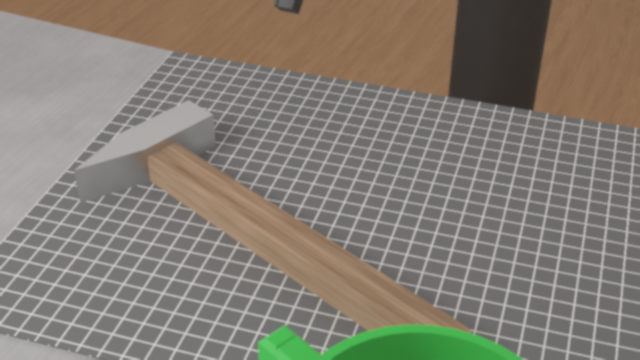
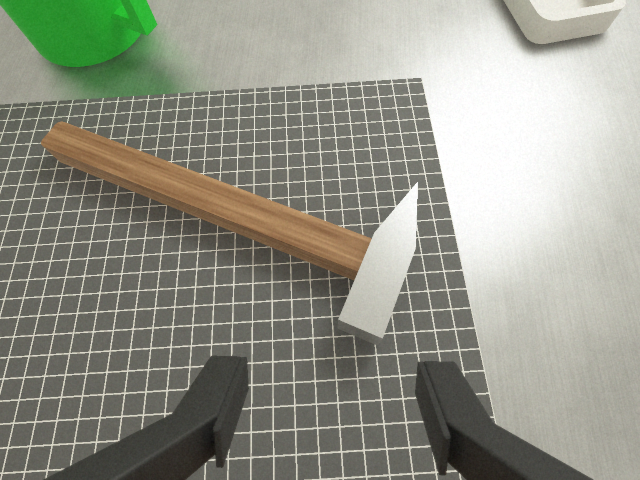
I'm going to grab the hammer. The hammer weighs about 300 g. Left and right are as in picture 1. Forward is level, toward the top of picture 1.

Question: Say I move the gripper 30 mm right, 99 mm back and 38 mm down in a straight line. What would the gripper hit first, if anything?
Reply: Nothing
